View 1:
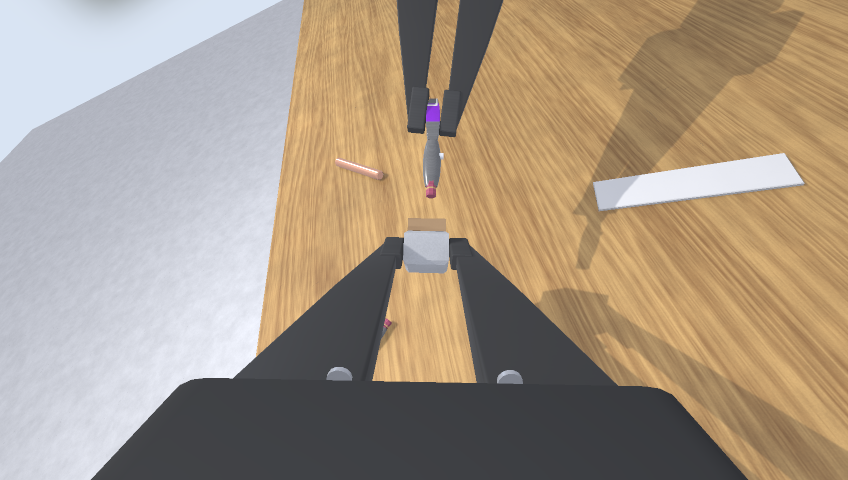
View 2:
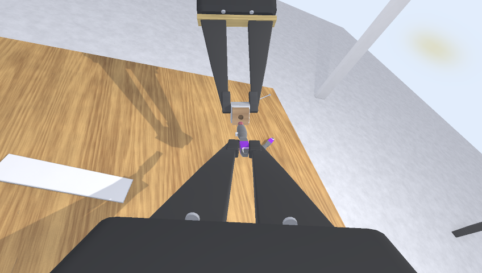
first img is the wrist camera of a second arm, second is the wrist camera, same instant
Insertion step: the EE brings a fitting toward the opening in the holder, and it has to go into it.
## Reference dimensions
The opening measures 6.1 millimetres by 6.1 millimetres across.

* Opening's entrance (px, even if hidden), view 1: [427, 224]
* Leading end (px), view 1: [430, 196]
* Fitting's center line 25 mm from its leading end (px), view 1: [432, 155]
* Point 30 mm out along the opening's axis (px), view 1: [428, 174]
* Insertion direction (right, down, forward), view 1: [-0.03, 0.96, -0.28]
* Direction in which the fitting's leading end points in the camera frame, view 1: [-0.03, 0.96, -0.28]
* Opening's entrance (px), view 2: [240, 117]
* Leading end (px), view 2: [240, 123]
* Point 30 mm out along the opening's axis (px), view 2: [242, 128]
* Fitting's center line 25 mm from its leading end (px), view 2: [242, 134]
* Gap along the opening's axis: 16.7 mm
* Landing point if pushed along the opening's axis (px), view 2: [239, 117]
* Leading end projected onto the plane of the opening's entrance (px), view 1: [430, 225]
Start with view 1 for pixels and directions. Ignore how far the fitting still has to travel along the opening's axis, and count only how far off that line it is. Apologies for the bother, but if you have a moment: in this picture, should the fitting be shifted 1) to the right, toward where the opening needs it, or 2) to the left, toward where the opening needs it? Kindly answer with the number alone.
2
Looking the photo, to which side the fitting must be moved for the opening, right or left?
Left
